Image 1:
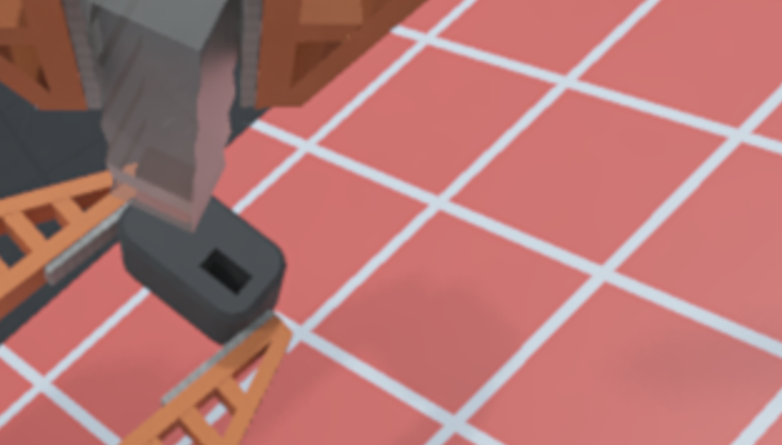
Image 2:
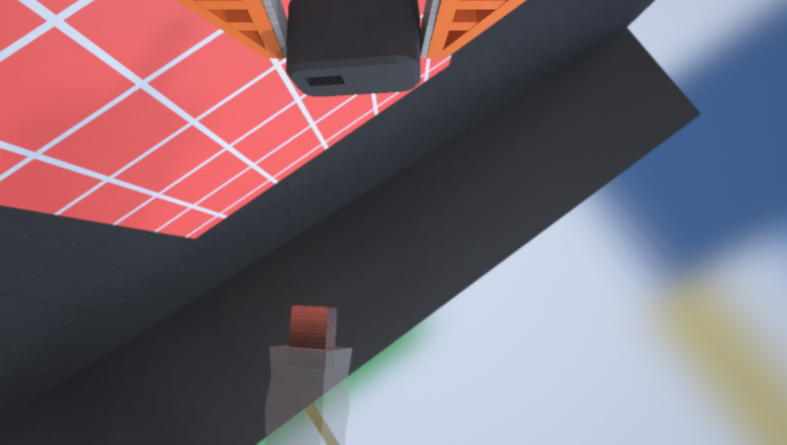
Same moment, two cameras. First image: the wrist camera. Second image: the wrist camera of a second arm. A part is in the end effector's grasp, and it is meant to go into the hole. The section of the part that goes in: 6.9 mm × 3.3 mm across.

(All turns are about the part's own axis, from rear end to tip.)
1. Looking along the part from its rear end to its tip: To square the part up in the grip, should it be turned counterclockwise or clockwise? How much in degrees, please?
26° counterclockwise
